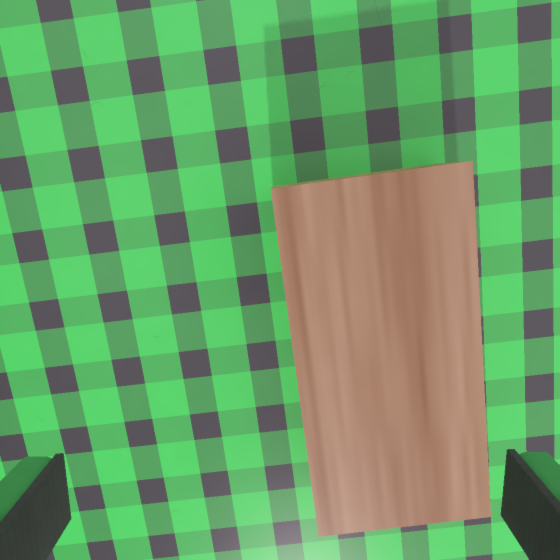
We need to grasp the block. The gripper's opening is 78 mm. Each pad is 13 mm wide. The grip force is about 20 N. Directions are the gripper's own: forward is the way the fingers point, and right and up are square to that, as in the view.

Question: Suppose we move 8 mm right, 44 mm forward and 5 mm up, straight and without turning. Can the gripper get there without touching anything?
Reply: Yes.

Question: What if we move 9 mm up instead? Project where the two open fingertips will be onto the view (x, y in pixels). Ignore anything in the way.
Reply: (63, 440) and (506, 436)
